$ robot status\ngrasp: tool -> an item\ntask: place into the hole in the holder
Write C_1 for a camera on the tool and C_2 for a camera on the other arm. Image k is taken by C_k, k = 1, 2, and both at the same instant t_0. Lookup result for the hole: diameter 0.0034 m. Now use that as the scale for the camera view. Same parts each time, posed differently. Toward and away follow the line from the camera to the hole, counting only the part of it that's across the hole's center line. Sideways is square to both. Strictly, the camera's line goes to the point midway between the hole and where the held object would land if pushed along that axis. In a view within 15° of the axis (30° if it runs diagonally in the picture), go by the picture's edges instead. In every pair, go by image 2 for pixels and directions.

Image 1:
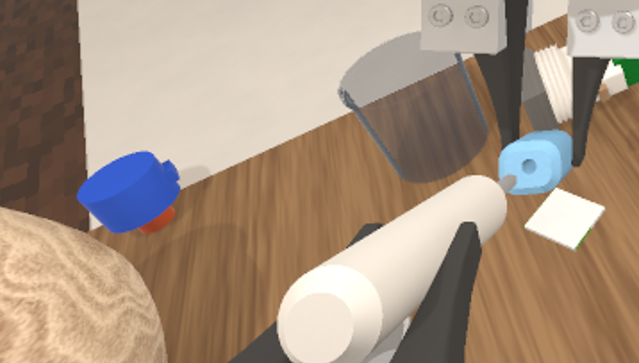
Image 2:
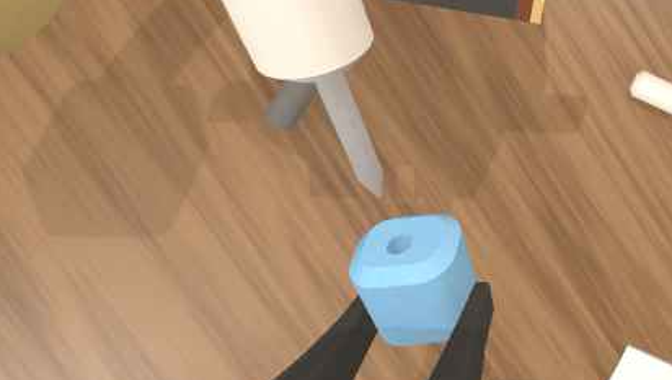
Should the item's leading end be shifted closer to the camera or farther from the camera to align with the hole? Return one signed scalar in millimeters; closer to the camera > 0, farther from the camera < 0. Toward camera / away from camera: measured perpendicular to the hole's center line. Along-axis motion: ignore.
0
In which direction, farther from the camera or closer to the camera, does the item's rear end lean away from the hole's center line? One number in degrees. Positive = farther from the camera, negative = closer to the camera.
0
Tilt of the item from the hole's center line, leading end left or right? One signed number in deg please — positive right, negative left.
0
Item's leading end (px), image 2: (379, 197)
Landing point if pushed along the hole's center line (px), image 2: (399, 244)

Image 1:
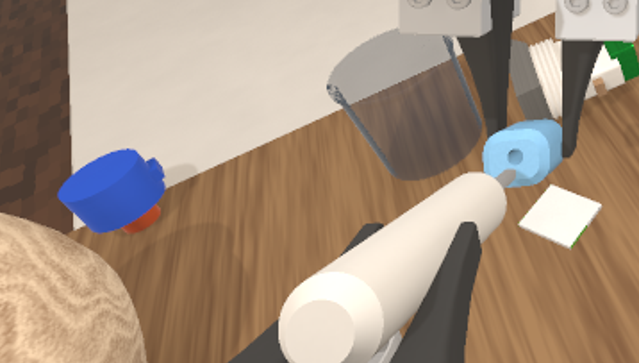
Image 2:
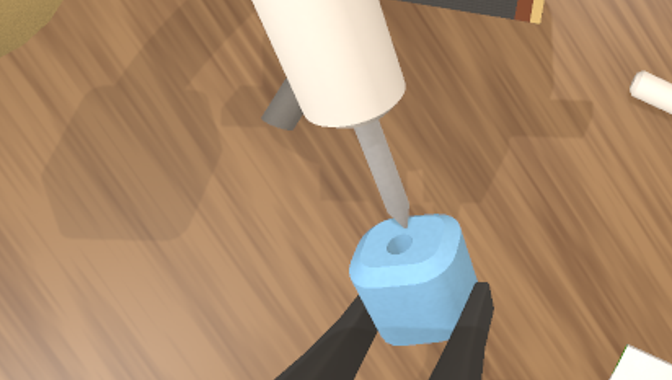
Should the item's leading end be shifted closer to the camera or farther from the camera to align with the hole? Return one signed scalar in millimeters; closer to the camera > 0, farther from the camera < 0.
+2
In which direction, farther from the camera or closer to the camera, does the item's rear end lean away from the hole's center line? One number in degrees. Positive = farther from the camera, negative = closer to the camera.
+1
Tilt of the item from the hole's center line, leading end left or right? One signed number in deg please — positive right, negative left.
-1
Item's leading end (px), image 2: (406, 227)
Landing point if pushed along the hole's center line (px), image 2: (406, 228)

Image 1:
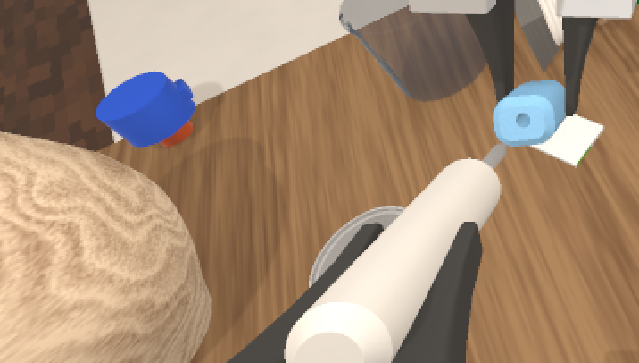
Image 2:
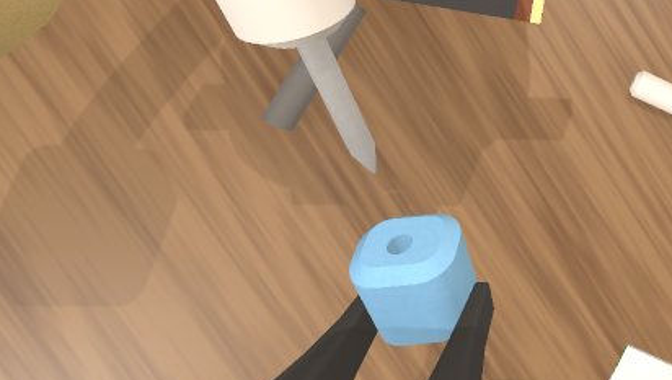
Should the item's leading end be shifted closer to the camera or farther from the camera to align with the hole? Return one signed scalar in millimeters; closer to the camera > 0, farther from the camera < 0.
+1
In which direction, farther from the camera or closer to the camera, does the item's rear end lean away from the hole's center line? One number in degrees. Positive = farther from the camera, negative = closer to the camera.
+2
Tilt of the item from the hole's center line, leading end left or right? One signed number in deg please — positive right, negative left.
+2
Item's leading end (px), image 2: (374, 172)
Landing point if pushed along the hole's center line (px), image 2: (402, 238)

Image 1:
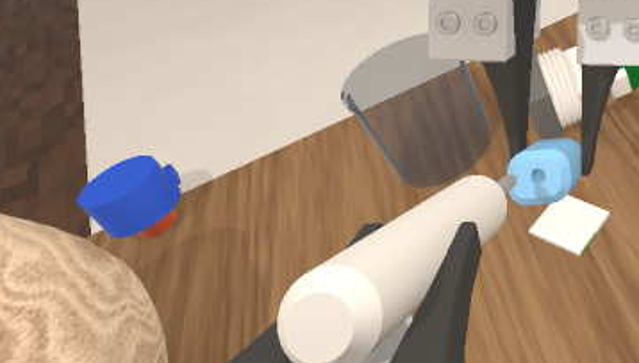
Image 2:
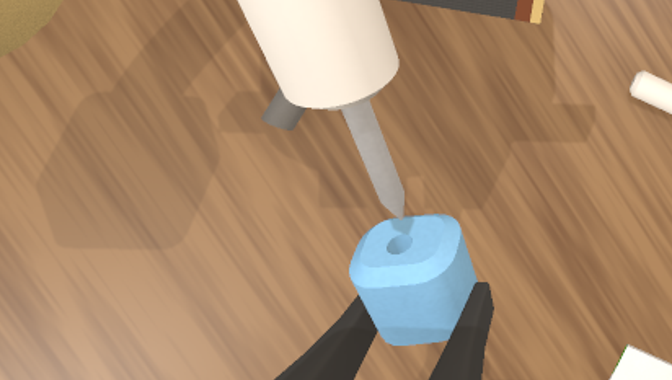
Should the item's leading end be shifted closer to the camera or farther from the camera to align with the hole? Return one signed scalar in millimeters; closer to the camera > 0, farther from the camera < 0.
-3
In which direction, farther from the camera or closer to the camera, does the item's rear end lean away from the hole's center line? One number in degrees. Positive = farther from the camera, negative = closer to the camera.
0
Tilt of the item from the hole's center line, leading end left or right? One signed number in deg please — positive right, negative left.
0
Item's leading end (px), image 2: (401, 218)
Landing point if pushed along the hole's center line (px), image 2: (415, 253)

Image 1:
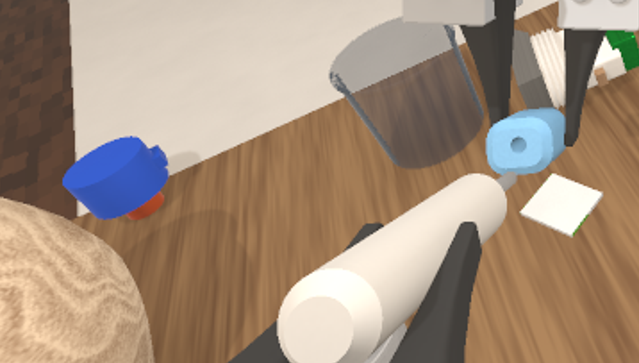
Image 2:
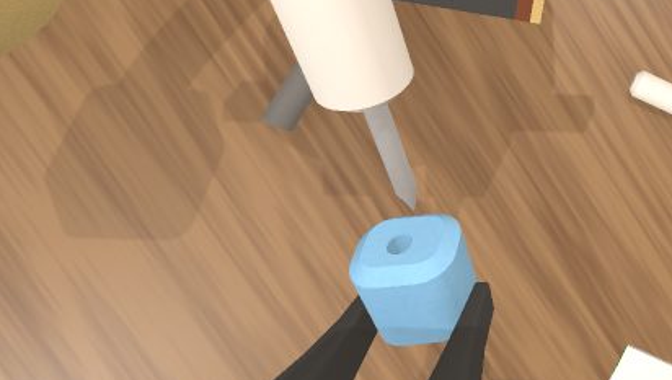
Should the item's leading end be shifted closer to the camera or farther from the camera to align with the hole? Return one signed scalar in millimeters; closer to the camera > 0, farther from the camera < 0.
+5
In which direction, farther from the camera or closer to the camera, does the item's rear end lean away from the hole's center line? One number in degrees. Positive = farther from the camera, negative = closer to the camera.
0
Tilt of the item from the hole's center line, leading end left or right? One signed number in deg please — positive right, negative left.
0
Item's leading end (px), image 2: (413, 208)
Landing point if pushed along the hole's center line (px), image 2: (414, 211)

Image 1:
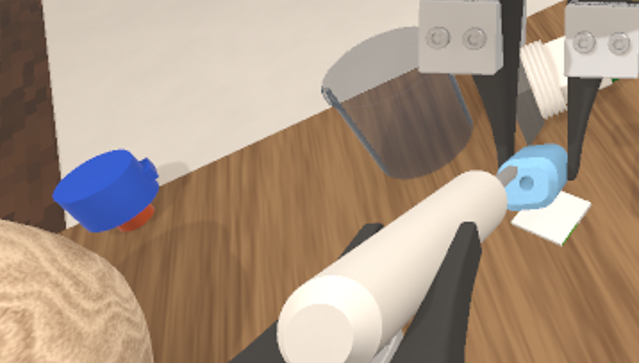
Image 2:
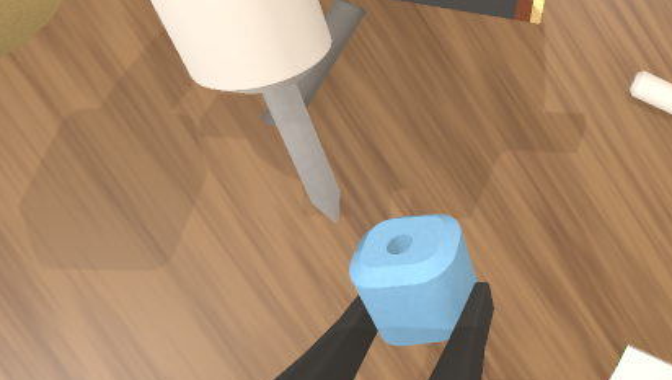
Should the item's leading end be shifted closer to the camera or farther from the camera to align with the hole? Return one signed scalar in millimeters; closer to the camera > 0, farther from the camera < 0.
-5
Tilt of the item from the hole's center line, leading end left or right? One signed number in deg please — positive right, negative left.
-2
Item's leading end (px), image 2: (336, 220)
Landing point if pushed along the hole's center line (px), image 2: (371, 289)
